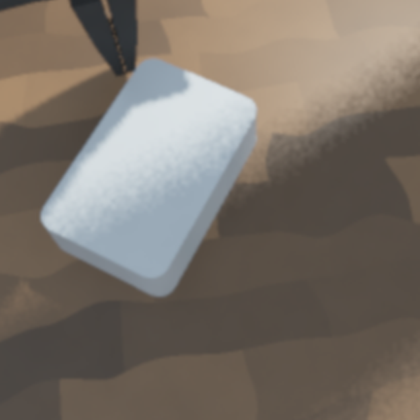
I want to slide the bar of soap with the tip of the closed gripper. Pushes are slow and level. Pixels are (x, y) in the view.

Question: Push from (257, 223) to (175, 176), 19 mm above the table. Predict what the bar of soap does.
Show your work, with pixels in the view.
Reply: In the view, it goes mostly left.
The center of mass is at (156, 173). Projected to the push's height, it's at (153, 166).
The push's line passes through the center of mass.
Pushing left, through the center of mass, slides it with almost no turn.
Answer: It slides along with almost no turn.
